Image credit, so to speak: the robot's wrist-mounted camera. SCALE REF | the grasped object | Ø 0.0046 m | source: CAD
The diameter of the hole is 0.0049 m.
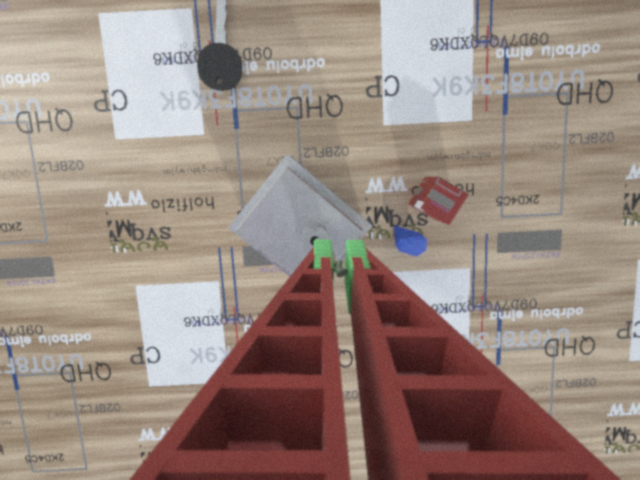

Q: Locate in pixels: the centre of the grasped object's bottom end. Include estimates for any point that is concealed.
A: (319, 242)
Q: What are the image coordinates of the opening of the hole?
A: (315, 241)
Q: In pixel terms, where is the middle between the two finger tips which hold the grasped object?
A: (338, 261)
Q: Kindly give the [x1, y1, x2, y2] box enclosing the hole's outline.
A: [309, 235, 320, 246]
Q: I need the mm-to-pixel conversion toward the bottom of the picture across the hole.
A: 2.1
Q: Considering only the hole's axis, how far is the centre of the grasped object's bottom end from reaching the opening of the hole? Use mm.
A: Hard to tell from nearly end-on: about 0 to 11 mm. A look from the side would settle it.
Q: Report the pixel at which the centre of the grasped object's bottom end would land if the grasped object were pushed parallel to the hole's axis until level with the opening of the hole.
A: (319, 241)
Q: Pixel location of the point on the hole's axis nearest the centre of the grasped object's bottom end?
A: (315, 242)
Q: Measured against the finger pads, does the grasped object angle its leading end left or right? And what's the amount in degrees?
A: left, 7°
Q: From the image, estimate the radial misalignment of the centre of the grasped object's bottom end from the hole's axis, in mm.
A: 2 mm
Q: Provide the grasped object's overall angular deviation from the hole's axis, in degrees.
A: 8°
